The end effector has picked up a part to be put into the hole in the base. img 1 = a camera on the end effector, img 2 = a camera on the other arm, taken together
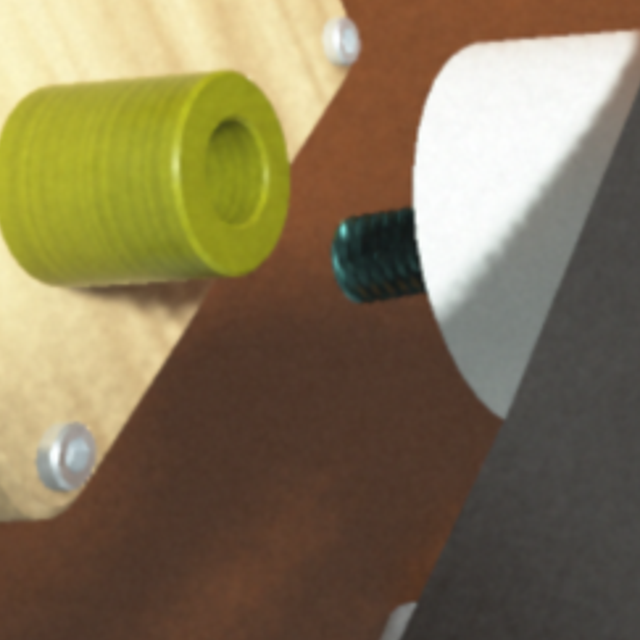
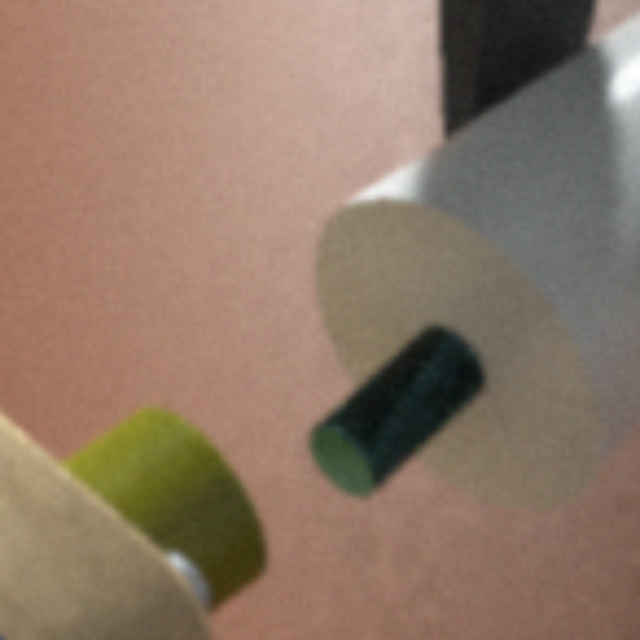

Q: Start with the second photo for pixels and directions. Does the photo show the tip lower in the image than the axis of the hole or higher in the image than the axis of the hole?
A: Lower
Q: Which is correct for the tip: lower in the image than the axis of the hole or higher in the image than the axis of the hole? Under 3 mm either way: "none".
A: Lower
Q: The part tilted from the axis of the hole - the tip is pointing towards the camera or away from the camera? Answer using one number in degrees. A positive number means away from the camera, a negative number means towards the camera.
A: -4
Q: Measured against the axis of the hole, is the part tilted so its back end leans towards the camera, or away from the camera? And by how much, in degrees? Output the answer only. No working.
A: Away, 4°
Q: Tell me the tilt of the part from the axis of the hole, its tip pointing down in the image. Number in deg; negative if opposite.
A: +6
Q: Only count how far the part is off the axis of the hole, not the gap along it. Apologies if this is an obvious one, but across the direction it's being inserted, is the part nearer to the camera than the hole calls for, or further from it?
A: nearer
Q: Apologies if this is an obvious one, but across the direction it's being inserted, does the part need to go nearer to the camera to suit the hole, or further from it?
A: further
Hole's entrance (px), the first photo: [238, 172]
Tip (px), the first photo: [355, 260]
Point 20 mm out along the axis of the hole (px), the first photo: [454, 155]
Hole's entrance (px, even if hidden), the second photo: [202, 493]
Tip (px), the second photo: [340, 463]
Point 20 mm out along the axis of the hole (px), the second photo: [367, 377]
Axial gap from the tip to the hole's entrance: 9.2 mm
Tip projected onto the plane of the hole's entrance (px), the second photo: [261, 520]
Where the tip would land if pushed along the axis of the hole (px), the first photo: [257, 267]
